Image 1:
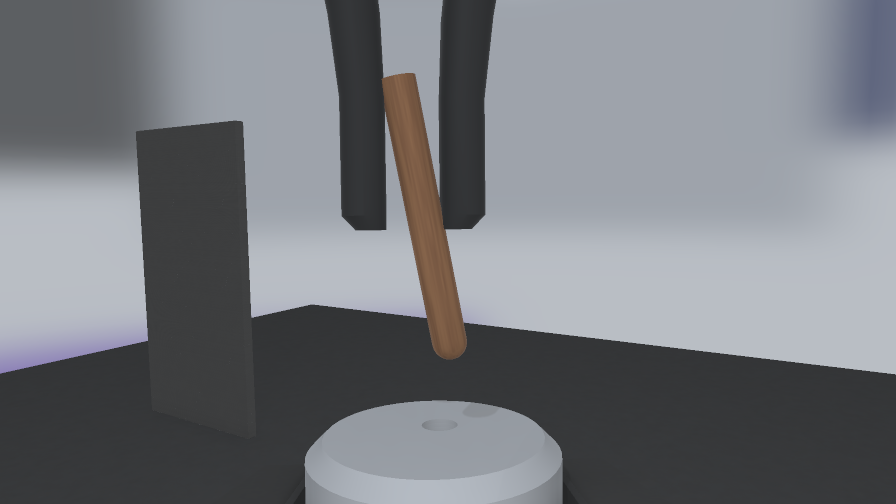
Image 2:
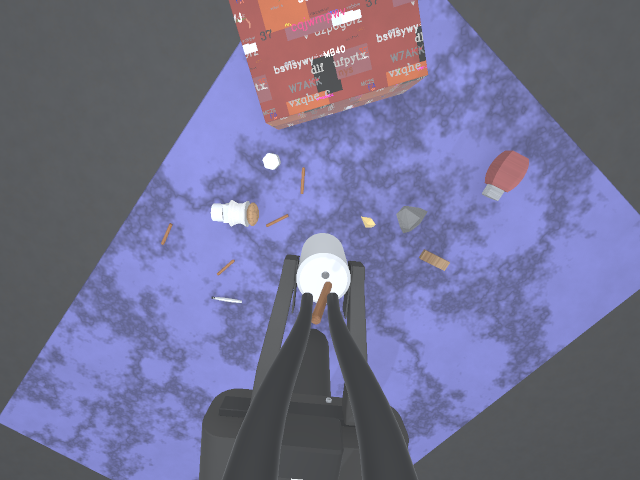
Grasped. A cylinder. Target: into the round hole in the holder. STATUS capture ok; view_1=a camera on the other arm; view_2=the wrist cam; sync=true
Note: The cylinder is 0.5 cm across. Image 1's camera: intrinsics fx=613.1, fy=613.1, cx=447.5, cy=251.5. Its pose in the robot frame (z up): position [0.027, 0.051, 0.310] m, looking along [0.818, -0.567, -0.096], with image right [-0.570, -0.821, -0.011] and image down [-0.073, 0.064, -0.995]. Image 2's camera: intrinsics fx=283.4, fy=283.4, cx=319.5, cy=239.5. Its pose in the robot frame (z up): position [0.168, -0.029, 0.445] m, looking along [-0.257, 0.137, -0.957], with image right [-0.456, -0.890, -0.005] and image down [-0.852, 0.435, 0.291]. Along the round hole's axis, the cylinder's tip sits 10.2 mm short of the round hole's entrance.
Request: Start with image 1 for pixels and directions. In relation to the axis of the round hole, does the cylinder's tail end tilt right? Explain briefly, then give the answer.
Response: Tip at (452, 358)
30 mm back along its center line: (411, 151)
If it were straight, that would be at (450, 148)
The difference has a component of 38.5 px left
At about 7.14 px/mm, that's 38.5 / 7.14 = 5.4 mm
Its tail end leans asin(5.4 / 30) = 10° that way, so its tip points right
Answer: No
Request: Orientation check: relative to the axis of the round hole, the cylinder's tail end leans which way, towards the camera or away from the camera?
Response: Towards
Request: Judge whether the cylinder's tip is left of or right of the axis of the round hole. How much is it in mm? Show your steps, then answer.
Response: Tip at (452, 358), round hole at (439, 424)
Gap along the axis ≈ 10.2 mm
Pushed straight in, it lands at (453, 427)
Its miss has a component of 13.8 px right
Scale that way ≈ 6.84 px/mm
Offset = 13.8 / 6.84 = 2.0 mm
Answer: Right, 2.0 mm
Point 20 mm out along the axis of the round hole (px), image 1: (438, 289)
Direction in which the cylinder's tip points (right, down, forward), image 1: [0.19, 0.97, 0.12]
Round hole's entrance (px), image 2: (325, 275)
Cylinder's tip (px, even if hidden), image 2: (328, 283)
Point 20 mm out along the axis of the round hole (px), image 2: (326, 288)
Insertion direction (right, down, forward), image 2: [0.00, -0.25, 0.97]
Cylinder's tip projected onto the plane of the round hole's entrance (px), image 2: (328, 277)
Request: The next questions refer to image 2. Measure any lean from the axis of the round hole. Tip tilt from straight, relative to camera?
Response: 2° toward the camera.
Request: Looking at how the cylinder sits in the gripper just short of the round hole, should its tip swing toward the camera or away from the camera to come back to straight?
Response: Its tip should swing 2° away from the camera.
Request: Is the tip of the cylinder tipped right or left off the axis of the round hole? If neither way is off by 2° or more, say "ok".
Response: Right
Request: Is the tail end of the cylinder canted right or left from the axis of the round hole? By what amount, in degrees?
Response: Left, 11°
